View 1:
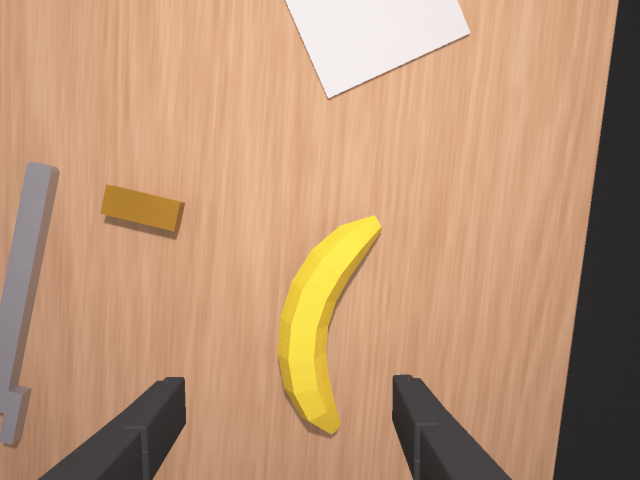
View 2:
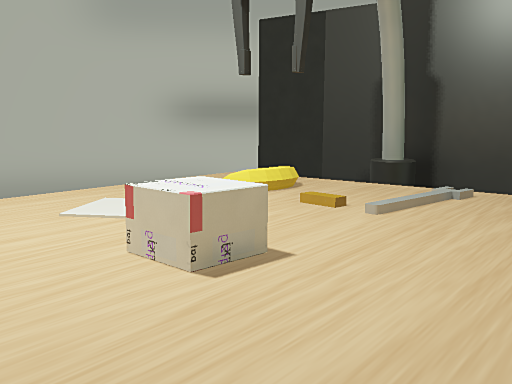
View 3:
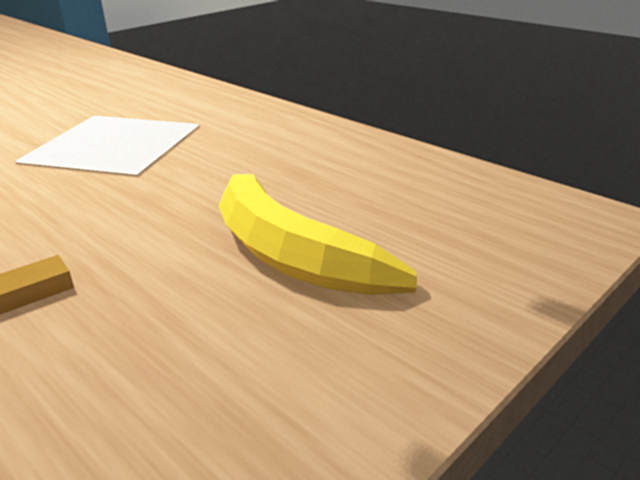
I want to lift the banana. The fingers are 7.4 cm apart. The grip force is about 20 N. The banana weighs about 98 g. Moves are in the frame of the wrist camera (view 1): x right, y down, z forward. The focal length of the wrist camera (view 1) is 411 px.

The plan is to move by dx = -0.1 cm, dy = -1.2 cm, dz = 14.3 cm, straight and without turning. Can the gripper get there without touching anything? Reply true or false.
true
